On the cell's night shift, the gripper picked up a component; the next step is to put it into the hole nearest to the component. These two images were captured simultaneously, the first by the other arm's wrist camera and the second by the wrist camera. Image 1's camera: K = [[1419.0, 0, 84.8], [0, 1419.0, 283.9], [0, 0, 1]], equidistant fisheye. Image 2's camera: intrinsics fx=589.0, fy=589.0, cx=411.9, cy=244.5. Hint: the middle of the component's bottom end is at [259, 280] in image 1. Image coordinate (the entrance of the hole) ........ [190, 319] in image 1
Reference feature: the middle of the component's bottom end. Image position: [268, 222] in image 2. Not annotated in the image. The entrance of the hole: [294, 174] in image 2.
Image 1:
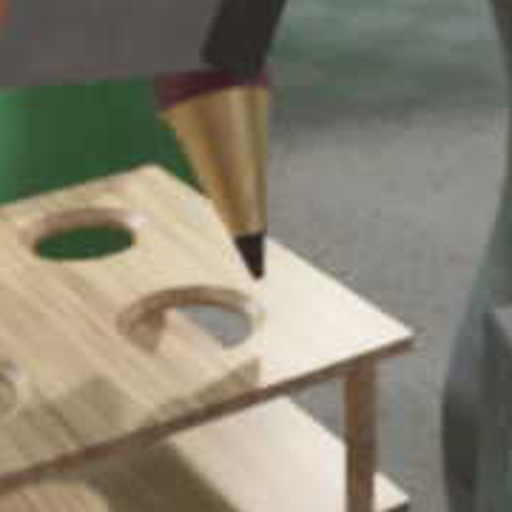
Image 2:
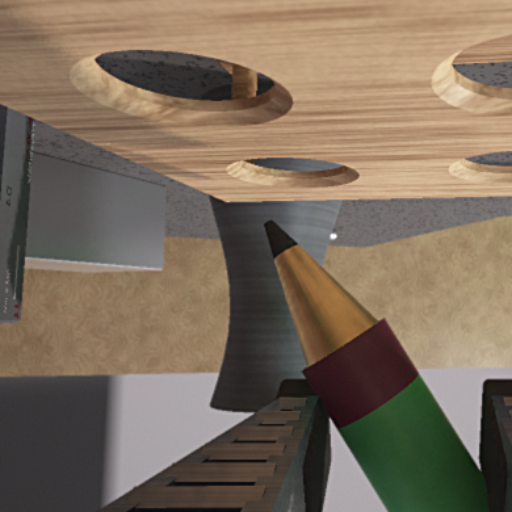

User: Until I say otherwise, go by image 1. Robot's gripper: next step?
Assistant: Tilt the component's rear end 9° to the right and 31° nearer to the camera, pivoting on its leading end. Shift the component 10.4 mm to the left and 2.8 mm further from the camera. Then slide it straight in.
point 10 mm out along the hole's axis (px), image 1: [186, 258]
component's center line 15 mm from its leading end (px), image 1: [235, 180]
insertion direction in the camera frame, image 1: [0.10, 0.89, 0.44]
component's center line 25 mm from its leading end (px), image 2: [338, 336]
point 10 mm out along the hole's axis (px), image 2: [292, 231]
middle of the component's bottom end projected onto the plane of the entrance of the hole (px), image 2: [269, 184]
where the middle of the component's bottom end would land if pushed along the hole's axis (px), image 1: [261, 323]
